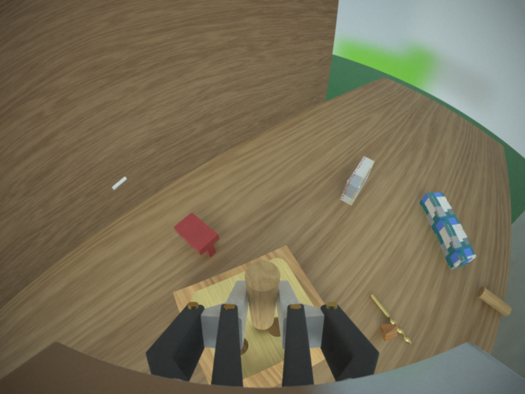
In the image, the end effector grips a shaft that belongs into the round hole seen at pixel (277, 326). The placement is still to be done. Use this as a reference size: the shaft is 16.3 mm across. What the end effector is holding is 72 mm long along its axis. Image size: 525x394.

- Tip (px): (262, 319)
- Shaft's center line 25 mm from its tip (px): (262, 308)
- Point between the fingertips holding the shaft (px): (262, 293)
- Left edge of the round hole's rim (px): (266, 326)
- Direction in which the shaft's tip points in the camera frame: [0.00, 0.72, 0.69]
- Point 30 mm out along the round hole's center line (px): (280, 319)

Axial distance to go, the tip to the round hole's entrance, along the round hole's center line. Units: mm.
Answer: Can't tell exactly from nearly end-on: about 10 to 30 mm. A look from the side would settle it.
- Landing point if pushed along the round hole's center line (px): (262, 323)
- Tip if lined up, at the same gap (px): (278, 323)

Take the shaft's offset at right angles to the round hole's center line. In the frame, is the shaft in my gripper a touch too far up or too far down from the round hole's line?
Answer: up

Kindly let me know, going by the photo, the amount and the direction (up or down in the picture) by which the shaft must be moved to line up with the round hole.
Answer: Down, 3 mm

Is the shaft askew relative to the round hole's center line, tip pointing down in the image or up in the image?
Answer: Down

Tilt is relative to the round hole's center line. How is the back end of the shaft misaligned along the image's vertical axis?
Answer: Tilted up
